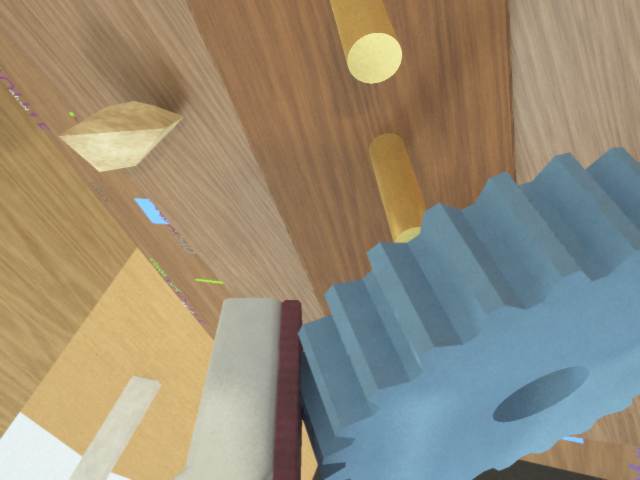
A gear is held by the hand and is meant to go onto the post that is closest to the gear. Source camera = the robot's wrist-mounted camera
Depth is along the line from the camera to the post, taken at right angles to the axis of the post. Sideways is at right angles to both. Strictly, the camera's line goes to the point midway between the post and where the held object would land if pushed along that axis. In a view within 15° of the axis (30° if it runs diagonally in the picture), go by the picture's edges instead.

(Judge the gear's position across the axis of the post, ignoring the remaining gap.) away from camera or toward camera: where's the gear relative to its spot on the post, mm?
toward camera, 1.5 mm
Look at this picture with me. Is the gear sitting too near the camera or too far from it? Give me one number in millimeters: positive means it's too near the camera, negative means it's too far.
+1.5 mm
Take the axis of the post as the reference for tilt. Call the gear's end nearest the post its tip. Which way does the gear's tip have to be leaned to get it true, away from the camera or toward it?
Away
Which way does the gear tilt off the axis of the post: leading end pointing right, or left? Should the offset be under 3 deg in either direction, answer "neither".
left
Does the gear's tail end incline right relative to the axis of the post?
yes
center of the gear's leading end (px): [490, 312]
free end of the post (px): [374, 58]
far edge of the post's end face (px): [382, 81]
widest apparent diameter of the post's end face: 56 px
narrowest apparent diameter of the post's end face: 48 px
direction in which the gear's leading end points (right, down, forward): [-0.32, -0.73, 0.60]
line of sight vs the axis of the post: 31 deg
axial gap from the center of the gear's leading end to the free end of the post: 70.8 mm
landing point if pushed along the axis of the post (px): [388, 46]
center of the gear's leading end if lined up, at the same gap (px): [465, 326]
